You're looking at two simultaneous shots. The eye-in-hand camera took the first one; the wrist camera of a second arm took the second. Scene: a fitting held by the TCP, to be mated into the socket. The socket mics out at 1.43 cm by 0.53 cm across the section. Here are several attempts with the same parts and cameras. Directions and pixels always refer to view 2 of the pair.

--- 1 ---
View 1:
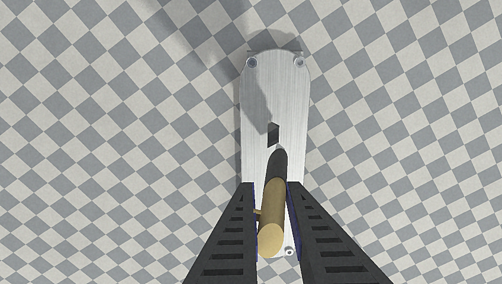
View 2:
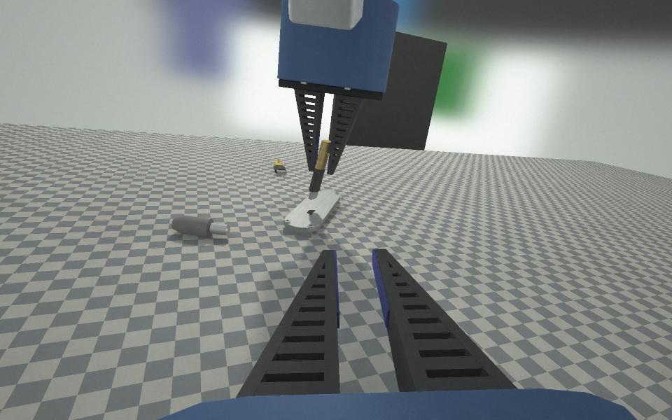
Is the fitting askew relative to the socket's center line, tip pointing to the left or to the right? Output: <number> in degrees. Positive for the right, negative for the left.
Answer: -8.4

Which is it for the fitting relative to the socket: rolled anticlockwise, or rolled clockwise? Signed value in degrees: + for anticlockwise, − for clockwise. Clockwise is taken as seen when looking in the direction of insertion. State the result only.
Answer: -11.8

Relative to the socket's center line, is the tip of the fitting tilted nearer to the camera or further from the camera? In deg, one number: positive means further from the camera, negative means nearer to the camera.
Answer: 1.1

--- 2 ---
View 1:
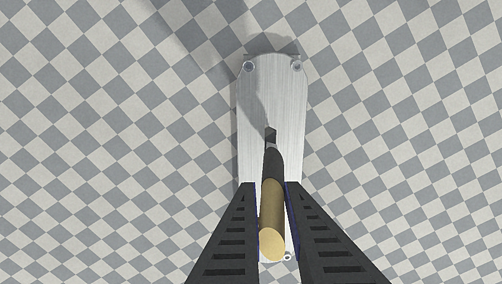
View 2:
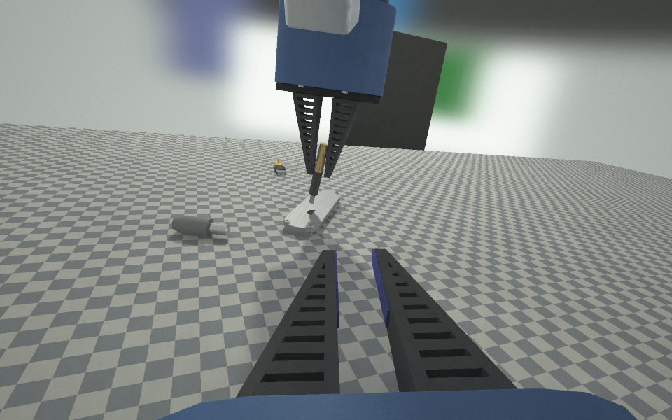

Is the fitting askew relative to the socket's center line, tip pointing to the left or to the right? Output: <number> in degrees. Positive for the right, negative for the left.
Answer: -6.5

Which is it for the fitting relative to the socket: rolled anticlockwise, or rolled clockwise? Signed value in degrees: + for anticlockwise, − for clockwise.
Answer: 13.4

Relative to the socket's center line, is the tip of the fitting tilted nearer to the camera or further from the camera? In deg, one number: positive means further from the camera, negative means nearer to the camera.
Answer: -2.0

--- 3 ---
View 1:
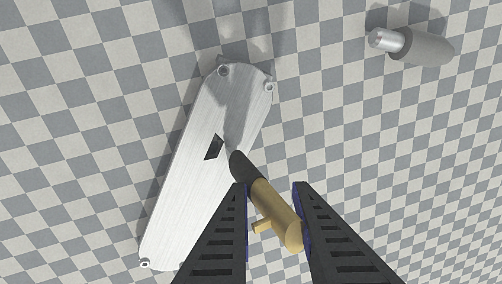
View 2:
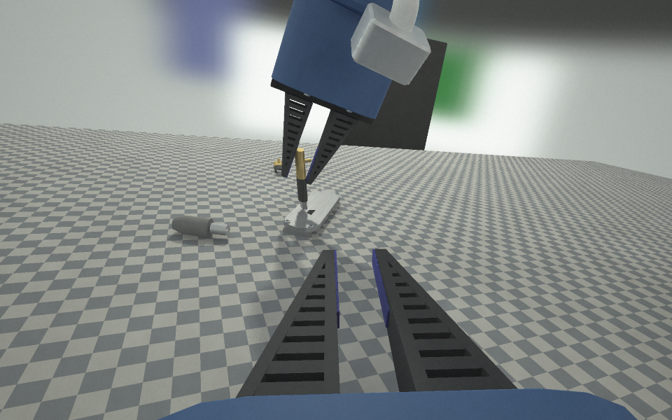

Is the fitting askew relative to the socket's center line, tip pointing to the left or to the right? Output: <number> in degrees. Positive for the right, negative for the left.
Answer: 9.0

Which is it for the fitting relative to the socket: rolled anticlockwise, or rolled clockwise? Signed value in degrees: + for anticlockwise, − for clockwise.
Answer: 32.7

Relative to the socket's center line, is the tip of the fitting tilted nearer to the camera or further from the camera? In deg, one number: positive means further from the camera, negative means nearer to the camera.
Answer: 4.7

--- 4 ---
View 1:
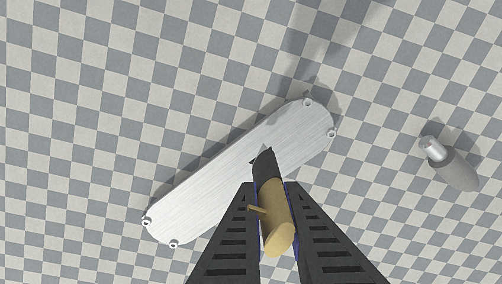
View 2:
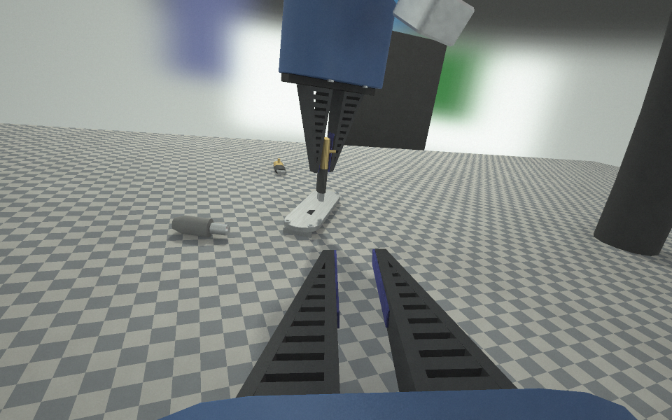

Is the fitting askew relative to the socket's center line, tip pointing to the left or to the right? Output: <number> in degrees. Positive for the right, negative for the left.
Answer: 1.4

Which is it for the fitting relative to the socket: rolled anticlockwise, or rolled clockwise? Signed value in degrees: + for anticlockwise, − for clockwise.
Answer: 27.8

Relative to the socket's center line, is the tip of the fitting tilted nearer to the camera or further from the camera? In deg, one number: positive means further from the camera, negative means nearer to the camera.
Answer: 0.9

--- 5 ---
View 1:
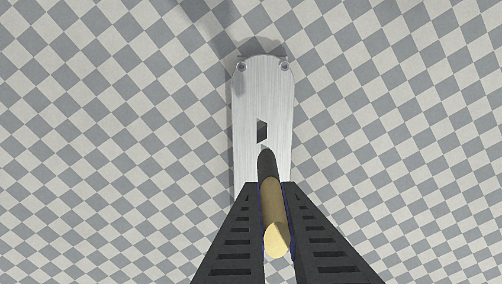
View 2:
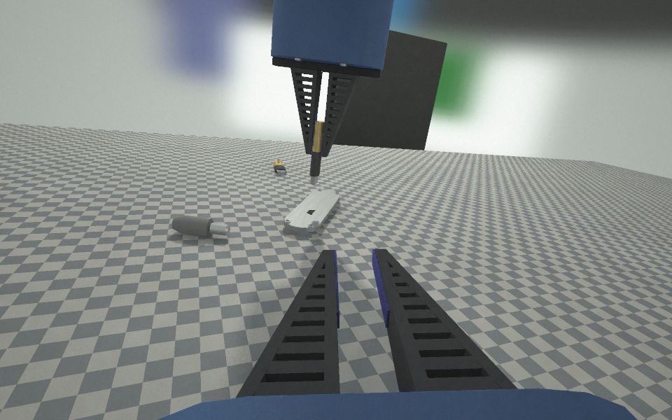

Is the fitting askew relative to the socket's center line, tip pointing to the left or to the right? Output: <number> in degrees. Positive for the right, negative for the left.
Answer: 0.0

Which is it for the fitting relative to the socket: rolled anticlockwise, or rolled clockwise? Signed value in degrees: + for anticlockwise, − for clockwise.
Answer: 0.0

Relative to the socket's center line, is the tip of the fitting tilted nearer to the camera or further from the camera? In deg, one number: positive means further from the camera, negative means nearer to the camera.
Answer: 0.0
